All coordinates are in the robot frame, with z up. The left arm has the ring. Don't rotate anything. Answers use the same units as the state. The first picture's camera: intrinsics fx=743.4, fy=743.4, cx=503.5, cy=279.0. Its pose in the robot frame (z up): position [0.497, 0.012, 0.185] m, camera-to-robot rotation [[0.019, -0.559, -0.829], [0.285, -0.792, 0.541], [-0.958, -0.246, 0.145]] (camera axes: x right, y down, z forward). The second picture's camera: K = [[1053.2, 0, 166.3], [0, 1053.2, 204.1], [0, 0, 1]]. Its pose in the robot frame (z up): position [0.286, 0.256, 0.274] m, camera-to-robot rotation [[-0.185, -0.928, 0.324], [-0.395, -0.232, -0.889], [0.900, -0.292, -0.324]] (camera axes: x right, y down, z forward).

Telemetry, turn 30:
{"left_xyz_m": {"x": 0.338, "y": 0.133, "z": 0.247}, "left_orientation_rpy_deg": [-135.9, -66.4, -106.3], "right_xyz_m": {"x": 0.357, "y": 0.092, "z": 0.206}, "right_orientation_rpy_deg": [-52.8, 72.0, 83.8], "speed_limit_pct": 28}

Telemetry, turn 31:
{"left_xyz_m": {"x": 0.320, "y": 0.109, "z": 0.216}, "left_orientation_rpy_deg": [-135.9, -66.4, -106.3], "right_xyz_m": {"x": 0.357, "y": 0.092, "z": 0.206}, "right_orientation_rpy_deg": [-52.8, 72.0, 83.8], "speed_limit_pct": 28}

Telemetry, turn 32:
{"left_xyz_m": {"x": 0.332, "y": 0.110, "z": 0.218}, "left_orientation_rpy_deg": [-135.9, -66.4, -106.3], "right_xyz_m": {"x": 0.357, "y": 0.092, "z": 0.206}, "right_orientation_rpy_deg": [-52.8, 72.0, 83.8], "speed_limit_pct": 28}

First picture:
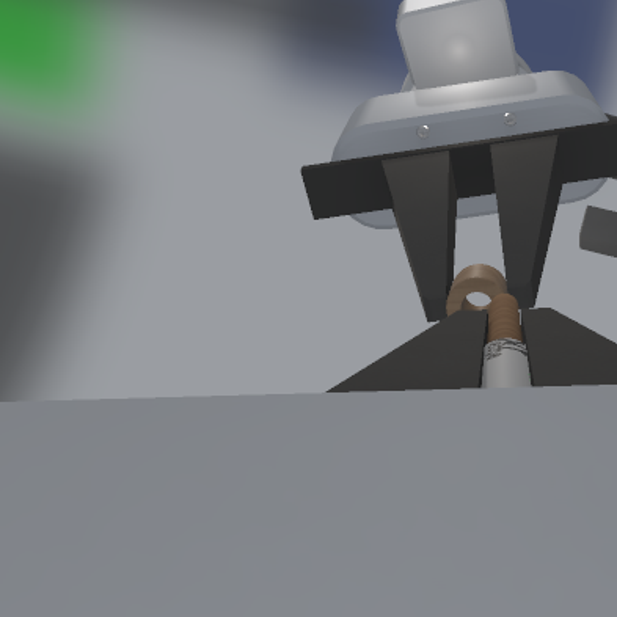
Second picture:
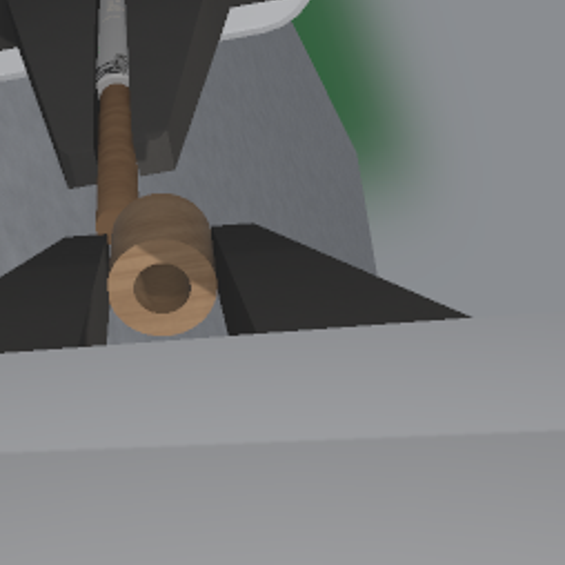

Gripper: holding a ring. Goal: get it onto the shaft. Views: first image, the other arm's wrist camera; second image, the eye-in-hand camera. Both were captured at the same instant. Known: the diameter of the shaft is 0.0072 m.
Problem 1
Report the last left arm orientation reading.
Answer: [-135.9, -66.4, -106.3]

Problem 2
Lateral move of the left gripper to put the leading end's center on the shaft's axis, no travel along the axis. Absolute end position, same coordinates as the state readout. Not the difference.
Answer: {"x": 0.333, "y": 0.113, "z": 0.212}
